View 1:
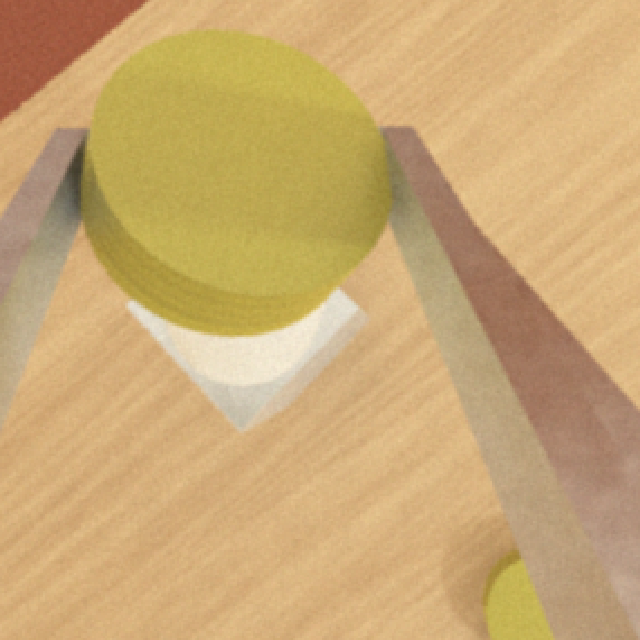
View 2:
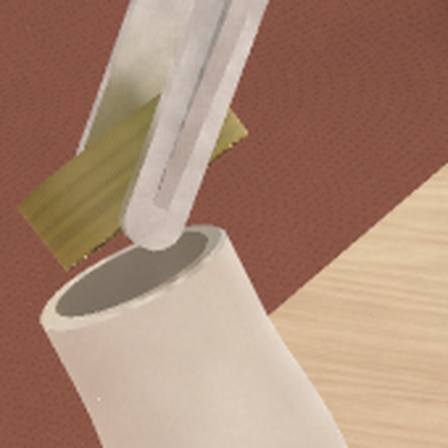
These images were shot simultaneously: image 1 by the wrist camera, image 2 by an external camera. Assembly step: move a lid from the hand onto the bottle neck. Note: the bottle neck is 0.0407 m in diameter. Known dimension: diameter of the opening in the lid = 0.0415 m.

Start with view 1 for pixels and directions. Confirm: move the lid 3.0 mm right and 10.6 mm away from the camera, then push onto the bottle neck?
Not yet. Tilt the lid's rear end 16.6° left and 8.7° towards the camera, pivoting on its leading end. Then make that move, and push it straight on.
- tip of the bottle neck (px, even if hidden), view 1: x=236, y=166
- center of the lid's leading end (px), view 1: x=221, y=201
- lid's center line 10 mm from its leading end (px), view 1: x=237, y=168
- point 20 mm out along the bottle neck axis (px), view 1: x=234, y=114
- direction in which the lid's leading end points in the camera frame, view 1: [-0.24, 0.54, 0.80]
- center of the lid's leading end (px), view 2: x=158, y=202
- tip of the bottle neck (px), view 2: x=131, y=273
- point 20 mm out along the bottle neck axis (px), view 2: x=85, y=184
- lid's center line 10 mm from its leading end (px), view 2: x=126, y=161
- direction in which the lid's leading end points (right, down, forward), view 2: [0.59, 0.78, 0.19]
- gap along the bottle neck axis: 10.8 mm
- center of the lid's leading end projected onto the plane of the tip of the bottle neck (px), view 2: x=182, y=250
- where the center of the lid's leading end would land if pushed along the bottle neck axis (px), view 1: x=223, y=223
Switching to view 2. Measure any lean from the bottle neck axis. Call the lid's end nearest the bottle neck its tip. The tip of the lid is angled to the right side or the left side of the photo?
It is angled to the right side.
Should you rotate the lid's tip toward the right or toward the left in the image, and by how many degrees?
Toward the left, 10.9°
